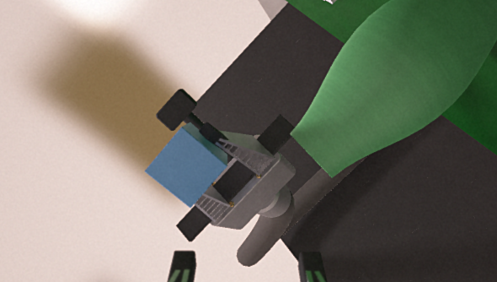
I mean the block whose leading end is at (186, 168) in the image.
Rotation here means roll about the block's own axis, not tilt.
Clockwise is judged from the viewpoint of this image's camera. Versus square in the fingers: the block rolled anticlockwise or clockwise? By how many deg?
Anticlockwise, 2 degrees

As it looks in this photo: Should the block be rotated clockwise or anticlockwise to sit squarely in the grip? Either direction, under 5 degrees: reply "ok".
ok

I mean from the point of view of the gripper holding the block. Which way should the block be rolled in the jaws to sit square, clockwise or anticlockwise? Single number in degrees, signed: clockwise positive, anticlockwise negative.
-2
